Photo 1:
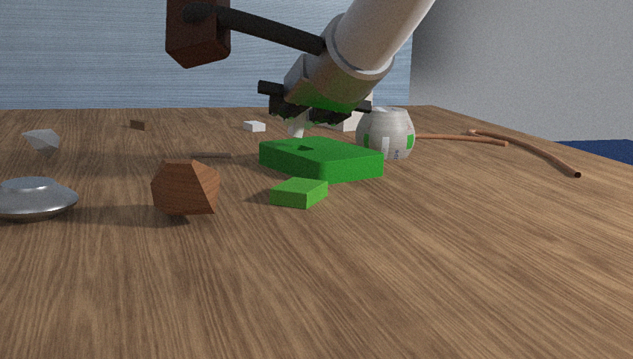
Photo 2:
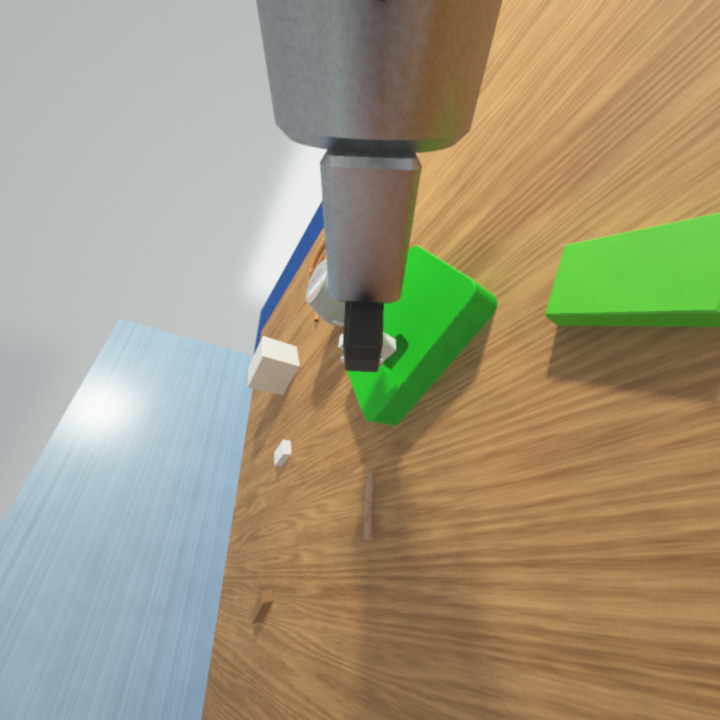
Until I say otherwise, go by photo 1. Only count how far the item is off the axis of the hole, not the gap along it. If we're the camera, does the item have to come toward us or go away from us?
away from us
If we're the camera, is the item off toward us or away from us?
toward us
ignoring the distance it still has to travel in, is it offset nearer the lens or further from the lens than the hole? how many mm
nearer the lens, 7.2 mm
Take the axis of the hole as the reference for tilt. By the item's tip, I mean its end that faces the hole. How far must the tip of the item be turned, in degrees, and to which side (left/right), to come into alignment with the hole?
10 degrees, right
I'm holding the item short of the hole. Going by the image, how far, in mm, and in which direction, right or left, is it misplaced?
6.0 mm, left
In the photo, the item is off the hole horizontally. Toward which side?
The left side
